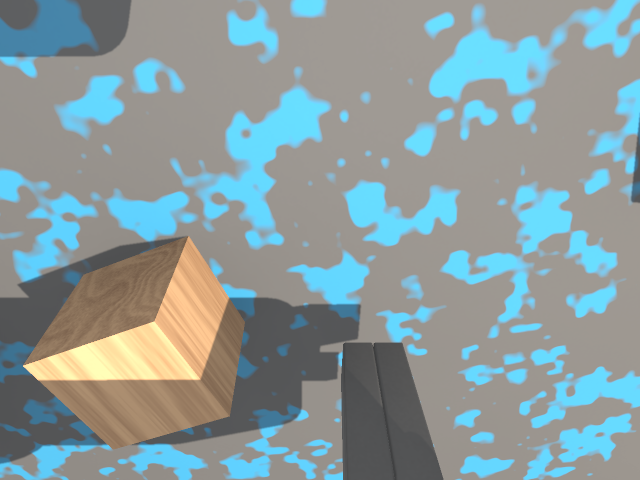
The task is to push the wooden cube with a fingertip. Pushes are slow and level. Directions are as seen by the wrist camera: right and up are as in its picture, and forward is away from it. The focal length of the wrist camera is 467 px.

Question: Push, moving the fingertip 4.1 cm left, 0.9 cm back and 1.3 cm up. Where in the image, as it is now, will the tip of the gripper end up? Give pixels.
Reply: [169, 309]

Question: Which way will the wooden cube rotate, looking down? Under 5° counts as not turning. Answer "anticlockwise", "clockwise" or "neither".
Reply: anticlockwise
